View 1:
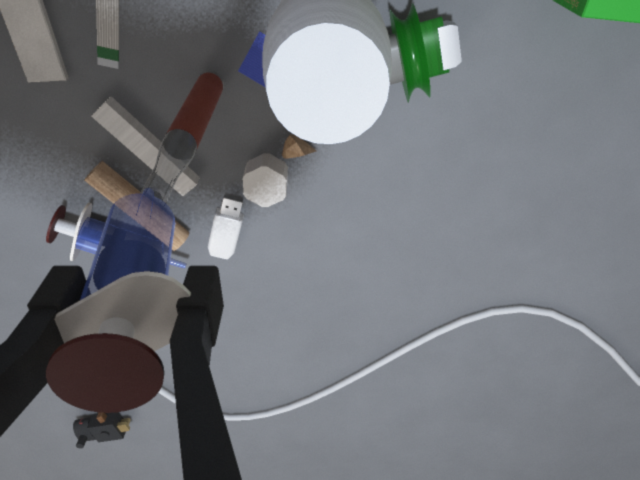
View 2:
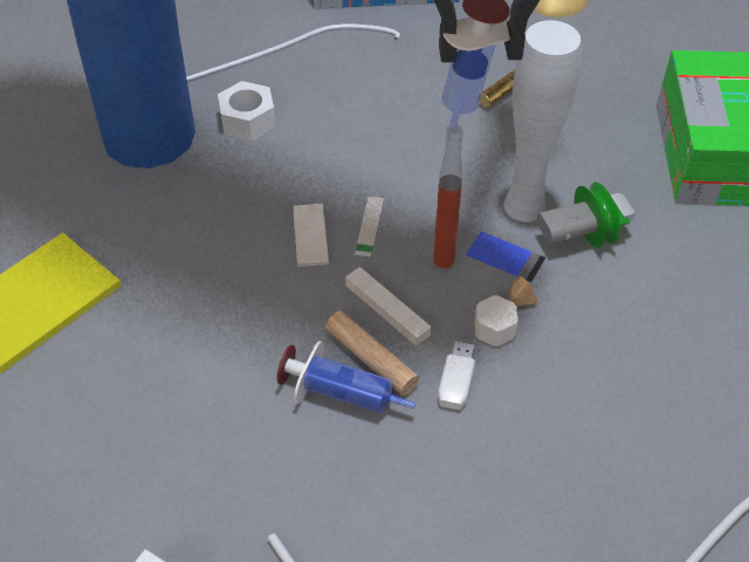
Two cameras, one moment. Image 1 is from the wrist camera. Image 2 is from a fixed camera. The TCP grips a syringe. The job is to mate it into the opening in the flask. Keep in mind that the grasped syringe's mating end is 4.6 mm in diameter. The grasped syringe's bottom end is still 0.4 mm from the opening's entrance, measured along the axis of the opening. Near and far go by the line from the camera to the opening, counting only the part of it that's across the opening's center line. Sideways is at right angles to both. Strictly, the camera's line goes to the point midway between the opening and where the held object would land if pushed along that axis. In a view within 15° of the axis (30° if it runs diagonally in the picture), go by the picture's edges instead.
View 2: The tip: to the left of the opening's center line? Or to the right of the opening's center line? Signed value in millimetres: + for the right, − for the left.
-1.3
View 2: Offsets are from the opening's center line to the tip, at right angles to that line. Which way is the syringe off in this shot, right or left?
It's off to the left.
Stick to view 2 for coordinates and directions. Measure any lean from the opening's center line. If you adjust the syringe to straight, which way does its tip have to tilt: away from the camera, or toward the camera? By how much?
Away from the camera, 2 degrees
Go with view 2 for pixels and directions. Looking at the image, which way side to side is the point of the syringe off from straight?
Left
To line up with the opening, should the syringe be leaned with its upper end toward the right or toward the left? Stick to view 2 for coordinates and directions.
Its upper end should be leaned toward the left.
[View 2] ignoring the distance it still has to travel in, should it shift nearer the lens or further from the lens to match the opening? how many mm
nearer the lens, 2.4 mm
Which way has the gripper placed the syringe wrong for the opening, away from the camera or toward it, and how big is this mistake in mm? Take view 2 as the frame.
Away from the camera, 2.4 mm.
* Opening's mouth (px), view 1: (153, 198)
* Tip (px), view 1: (148, 192)
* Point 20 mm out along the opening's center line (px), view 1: (137, 230)
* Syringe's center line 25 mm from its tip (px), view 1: (139, 232)
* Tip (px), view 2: (452, 125)
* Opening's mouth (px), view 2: (454, 129)
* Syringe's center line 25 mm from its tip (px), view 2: (462, 92)
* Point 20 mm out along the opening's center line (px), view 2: (457, 102)
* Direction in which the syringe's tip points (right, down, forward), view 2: [-0.15, 0.63, 0.76]
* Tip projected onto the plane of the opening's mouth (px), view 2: (452, 126)
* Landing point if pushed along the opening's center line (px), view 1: (149, 191)
